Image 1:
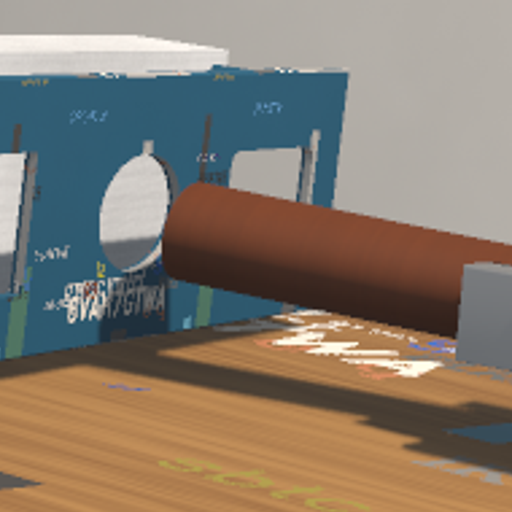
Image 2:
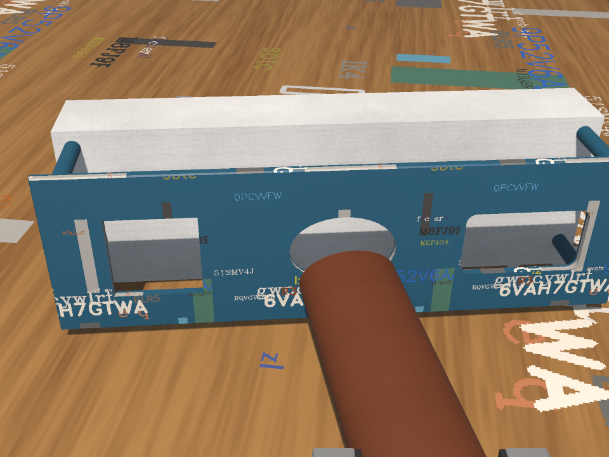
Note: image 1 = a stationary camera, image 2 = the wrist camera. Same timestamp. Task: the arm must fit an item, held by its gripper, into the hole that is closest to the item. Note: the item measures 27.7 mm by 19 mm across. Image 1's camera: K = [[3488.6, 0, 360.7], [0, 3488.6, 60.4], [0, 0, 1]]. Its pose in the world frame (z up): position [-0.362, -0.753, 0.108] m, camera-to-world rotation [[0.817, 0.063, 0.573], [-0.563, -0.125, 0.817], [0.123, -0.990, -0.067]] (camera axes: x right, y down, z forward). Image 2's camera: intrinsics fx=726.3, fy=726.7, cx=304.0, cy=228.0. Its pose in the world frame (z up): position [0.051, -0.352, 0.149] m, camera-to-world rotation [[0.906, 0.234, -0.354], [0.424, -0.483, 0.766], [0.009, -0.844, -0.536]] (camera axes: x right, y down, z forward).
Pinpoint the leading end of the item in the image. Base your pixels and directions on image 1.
[189, 231]
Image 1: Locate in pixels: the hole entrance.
[140, 212]
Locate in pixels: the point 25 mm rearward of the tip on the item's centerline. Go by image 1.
[311, 256]
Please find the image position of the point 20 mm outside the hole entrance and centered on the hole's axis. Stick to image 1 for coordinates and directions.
[232, 229]
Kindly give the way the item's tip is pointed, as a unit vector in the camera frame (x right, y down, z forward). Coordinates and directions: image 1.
[-0.93, -0.17, 0.32]
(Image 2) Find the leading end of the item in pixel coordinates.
[347, 278]
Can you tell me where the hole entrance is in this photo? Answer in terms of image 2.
[343, 250]
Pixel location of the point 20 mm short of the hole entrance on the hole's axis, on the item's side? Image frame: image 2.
[352, 292]
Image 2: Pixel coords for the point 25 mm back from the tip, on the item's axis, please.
[371, 338]
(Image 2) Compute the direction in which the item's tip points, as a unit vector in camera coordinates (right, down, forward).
[-0.19, -0.56, 0.81]
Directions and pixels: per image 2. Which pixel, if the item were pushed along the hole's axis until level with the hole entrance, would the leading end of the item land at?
[342, 255]
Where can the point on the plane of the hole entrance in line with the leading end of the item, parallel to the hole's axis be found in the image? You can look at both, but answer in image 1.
[138, 222]
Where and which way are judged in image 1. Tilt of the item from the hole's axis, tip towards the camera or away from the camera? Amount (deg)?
6 degrees towards
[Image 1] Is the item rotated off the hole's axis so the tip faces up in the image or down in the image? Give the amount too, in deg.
1 degree up
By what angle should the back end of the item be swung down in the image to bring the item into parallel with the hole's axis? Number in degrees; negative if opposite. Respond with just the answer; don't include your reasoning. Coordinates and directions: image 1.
-1
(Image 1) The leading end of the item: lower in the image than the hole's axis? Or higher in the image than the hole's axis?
Lower
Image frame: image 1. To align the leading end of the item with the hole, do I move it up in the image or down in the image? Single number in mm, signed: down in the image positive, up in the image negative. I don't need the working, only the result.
-1.8
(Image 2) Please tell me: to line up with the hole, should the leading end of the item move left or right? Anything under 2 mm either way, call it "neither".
neither
